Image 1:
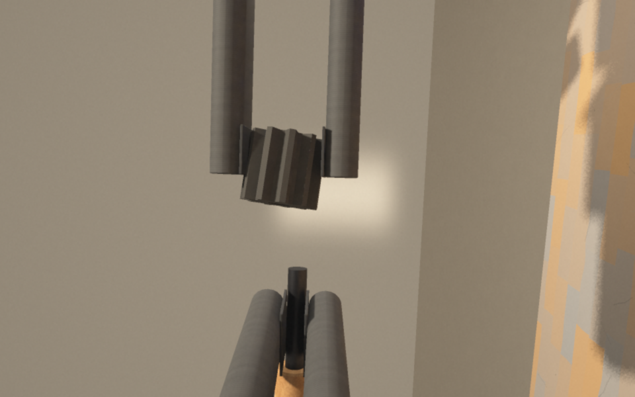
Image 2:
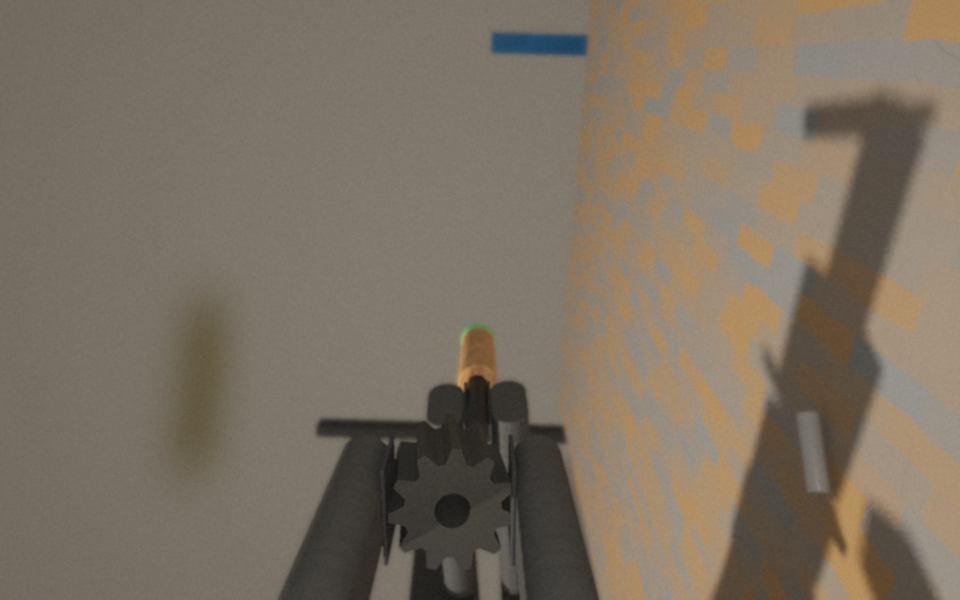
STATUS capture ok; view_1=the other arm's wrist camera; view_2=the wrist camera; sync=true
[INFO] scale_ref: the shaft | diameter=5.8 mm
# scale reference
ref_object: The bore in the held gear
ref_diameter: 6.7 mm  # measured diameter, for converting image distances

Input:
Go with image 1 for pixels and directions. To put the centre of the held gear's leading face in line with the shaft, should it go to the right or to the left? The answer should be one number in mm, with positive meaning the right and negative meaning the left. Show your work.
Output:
Leading end at (279, 204), shaft at (297, 268)
Gap along the axis ≈ 19.2 mm
Pushed straight on, it lands at (277, 267)
Its miss has a component of 20.6 px to the left
Scale that way ≈ 3.31 px/mm
Offset = 20.6 / 3.31 = 6.2 mm
So: 6.2
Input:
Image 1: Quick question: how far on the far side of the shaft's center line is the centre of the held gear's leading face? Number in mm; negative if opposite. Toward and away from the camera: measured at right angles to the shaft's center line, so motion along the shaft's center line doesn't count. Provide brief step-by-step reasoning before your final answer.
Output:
Image 1: leading end at (279, 204), shaft at (297, 268)
Image 2: leading end at (447, 467), shaft at (476, 428)
Let g be the gap along the axis, d the offset away from image 1's camera, and s the offset to the right in image 1
s ≈ -6.2 mm
In image 1 it looks 19.0 mm out along the axis: 0.98 g + 0.19 d = 19.0
In image 2 it looks 8.2 mm out along the axis: 0.43 g - 0.89 d - 0.12 s = 8.2
Solving: g = 19.2 mm, d = 0.9 mm
So: 0.9
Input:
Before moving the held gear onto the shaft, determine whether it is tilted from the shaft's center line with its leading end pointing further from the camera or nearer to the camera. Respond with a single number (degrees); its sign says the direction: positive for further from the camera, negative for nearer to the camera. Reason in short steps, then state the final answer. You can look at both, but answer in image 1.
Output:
If it were straight, the held gear would be seen about 88° from end-on
It's seen about 93° from end-on
Its tail end leans 93 - 88 = 5° further from the camera, so its leading end points nearer to the camera
So: -5
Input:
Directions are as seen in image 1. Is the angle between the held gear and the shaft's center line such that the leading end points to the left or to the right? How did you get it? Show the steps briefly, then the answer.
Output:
Leading end at (279, 204)
20 mm back along its center line: (288, 139)
If it were straight, that would be at (281, 137)
The difference has a component of 7.6 px to the right
At about 3.3 px/mm, that's 7.6 / 3.3 = 2.3 mm
Its tail end leans asin(2.3 / 20) = 7° that way, so its leading end points to the left
So: Left
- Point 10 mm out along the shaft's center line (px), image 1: (298, 235)
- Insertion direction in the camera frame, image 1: [-0.03, 1.00, 0.02]
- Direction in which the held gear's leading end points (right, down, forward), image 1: [-0.14, 0.99, -0.09]
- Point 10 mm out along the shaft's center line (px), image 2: (476, 448)
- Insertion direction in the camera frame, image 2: [0.00, -0.24, 0.97]
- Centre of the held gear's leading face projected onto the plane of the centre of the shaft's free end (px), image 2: (451, 428)
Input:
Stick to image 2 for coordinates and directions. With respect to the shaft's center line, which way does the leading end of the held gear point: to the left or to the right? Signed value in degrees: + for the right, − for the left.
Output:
-5
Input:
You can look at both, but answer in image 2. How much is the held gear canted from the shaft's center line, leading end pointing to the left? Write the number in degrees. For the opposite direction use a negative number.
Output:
5
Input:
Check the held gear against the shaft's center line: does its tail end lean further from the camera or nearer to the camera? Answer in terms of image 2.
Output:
Nearer
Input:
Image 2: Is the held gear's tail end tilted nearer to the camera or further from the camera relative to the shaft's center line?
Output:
Nearer
